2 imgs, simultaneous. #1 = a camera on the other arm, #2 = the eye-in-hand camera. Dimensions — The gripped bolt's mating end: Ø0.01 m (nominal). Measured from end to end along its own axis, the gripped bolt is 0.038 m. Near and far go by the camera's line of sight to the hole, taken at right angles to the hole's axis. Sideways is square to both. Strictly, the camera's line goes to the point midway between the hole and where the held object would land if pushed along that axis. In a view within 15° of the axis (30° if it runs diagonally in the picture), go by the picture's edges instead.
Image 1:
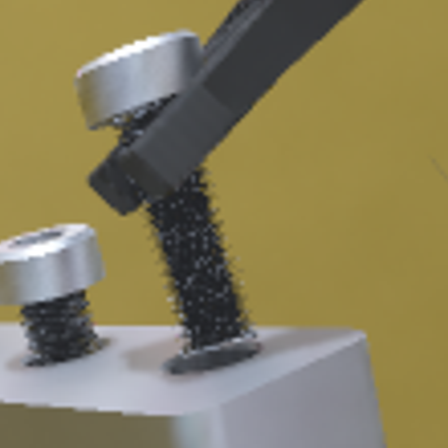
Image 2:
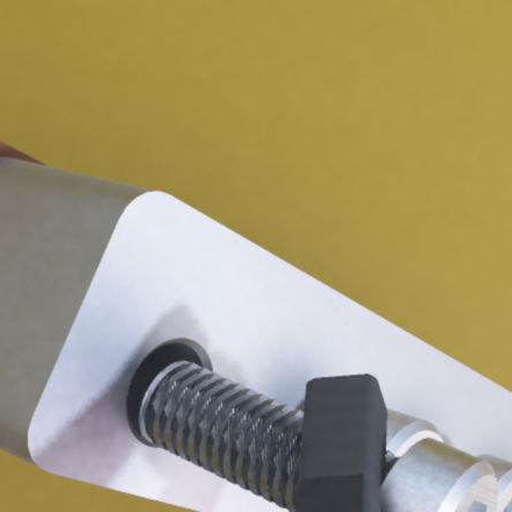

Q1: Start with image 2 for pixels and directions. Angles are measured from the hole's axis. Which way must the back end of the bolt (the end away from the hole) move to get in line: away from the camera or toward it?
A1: Toward it

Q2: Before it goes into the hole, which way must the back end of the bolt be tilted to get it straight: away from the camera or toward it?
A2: The back end must be tilted 11° toward the camera.

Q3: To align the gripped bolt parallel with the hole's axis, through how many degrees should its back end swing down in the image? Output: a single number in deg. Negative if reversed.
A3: -4

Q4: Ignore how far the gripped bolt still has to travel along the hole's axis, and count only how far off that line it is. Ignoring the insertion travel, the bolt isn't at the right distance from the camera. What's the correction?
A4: Move it farther from the camera.
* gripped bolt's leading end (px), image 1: (220, 347)
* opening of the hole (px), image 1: (211, 357)
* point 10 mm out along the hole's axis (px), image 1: (194, 279)
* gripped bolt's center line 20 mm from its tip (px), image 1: (174, 191)
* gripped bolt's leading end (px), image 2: (168, 400)
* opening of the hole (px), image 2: (171, 392)
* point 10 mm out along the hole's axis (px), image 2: (234, 416)
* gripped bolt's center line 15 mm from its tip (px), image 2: (276, 451)
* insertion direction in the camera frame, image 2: [-0.80, -0.17, 0.57]
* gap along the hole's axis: 1 mm
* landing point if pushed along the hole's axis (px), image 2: (161, 398)
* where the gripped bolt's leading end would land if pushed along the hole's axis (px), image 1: (222, 355)

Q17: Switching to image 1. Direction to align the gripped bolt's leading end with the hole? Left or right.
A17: left
